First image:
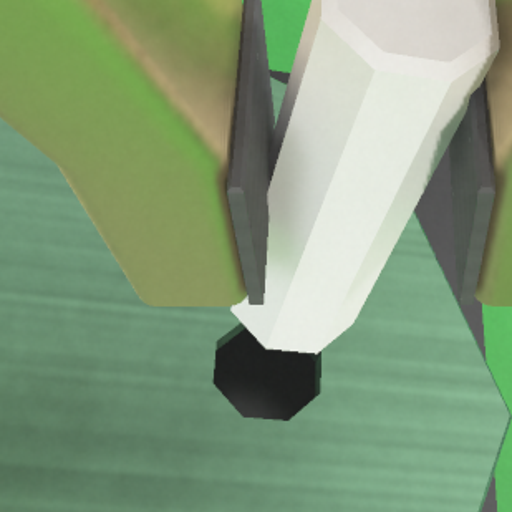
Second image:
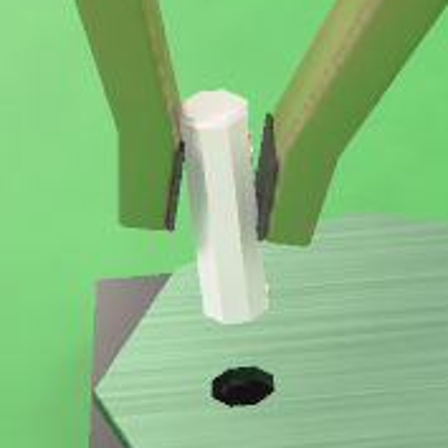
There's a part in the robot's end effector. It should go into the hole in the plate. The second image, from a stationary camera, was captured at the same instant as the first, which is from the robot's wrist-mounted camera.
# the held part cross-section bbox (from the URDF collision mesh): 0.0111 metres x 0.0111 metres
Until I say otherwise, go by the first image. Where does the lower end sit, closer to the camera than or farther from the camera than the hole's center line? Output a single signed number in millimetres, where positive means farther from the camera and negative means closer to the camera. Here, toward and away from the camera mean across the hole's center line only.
-0.6

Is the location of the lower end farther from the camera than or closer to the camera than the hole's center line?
closer
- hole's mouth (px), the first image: (268, 367)
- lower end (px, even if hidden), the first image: (292, 298)
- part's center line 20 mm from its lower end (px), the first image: (340, 180)
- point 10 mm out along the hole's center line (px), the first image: (285, 326)
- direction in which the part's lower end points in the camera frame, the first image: [-0.23, 0.56, 0.80]
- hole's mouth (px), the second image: (242, 386)
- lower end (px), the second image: (236, 307)
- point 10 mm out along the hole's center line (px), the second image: (237, 341)
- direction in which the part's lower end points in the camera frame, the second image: [0.04, 0.78, 0.63]
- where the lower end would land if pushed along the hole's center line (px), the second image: (245, 384)
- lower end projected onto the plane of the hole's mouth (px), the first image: (262, 370)
